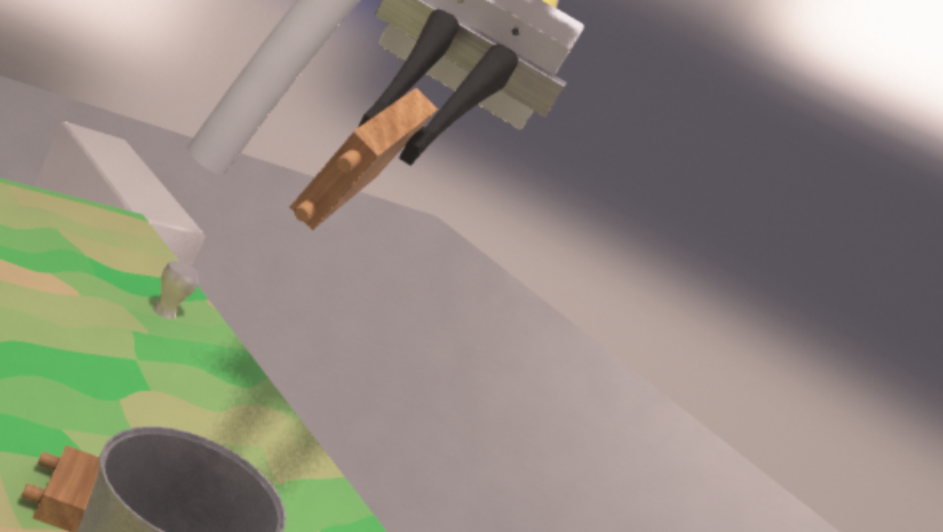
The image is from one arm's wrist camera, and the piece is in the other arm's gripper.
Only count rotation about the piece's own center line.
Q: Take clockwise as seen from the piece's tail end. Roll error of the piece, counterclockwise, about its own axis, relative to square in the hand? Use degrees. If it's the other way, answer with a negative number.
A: +12.1
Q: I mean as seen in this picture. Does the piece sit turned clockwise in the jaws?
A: yes
